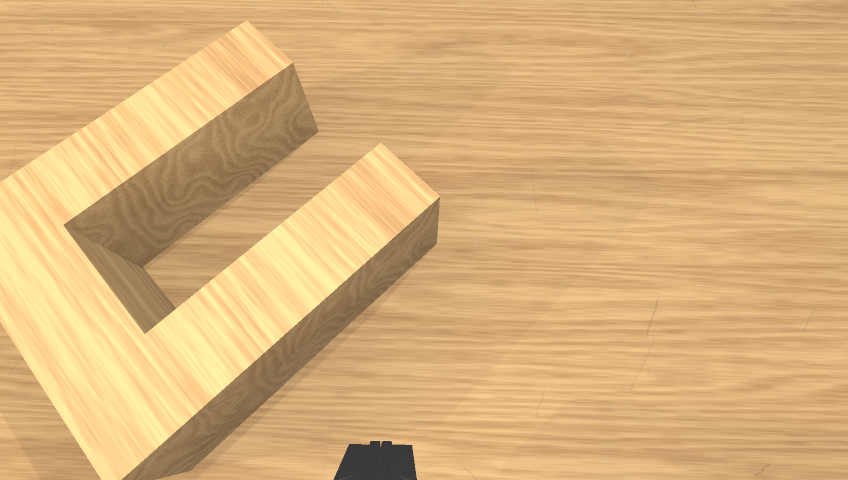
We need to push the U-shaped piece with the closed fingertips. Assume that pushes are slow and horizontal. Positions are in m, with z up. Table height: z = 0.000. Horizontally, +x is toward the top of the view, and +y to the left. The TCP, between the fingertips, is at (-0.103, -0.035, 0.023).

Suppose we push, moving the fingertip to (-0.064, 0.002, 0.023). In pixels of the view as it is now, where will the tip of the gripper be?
(243, 307)

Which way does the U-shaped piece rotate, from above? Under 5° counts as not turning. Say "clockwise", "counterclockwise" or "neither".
neither

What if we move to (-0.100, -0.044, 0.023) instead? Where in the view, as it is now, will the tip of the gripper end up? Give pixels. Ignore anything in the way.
(419, 462)

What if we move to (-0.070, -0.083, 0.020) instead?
(568, 333)
